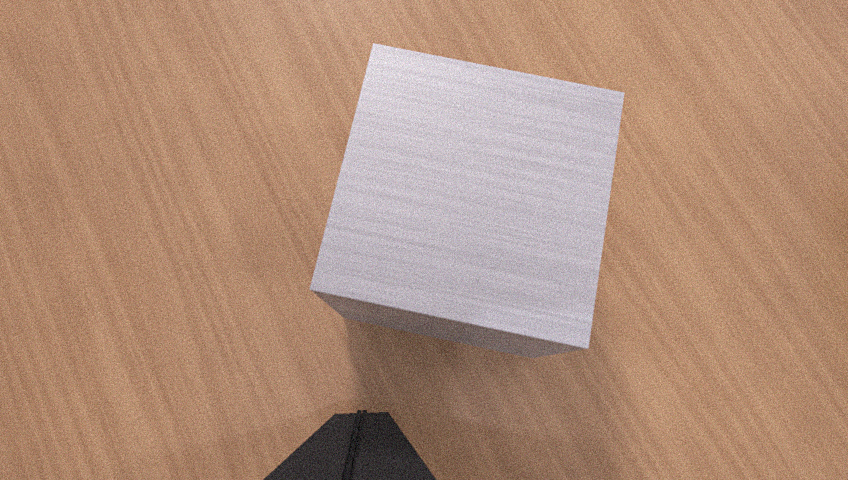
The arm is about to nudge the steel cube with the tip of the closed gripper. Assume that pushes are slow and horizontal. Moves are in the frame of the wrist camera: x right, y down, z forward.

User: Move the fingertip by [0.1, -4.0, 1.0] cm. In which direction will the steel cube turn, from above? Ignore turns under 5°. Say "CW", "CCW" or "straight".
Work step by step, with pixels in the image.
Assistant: The push goes from [363, 433] to [372, 219].
In the image, it goes mostly up.
The center of mass is at [463, 221]. Projected to the push's height, it's at [457, 240].
The push's line passes left of the center of mass.
Pushing up, left of the center of mass, turns it clockwise.
Answer: CW

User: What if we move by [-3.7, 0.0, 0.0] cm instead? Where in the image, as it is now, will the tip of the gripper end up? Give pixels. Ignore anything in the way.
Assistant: [162, 433]
